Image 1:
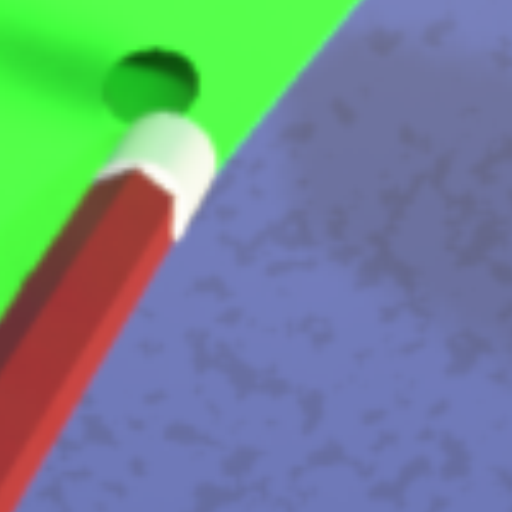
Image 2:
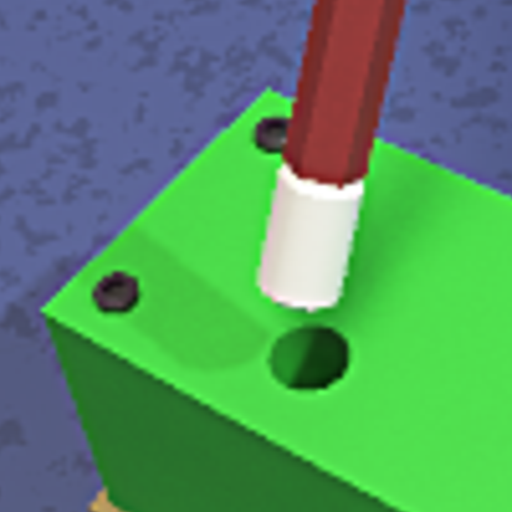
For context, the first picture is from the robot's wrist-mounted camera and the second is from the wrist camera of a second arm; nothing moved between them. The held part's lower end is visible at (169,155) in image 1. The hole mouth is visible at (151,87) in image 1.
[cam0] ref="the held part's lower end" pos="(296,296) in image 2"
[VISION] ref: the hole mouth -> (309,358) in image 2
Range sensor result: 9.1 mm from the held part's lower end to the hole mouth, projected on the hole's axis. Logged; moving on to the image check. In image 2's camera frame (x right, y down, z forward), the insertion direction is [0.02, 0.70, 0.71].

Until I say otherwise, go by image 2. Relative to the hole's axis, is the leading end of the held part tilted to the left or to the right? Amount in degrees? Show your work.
Leading end at (296,296)
20 mm back along its center line: (339,97)
If it were straight, that would be at (269,141)
The difference has a component of 78.0 px to the right
At about 11.73 px/mm, that's 78.0 / 11.73 = 6.6 mm
Its tail end leans asin(6.6 / 20) = 19° that way, so its leading end points to the left
Answer: 19° left
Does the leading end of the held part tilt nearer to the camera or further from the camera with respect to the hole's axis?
Nearer
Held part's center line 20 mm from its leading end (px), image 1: (111,245)
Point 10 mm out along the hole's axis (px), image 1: (171,160)
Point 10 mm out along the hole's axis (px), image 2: (297,289)
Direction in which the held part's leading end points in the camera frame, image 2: [-0.24, 0.90, 0.38]
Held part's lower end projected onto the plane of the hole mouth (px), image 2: (308,358)
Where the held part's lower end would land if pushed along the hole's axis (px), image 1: (151,89)
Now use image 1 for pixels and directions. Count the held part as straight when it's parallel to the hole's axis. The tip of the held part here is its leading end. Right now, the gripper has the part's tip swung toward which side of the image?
Right
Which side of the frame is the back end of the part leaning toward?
Left
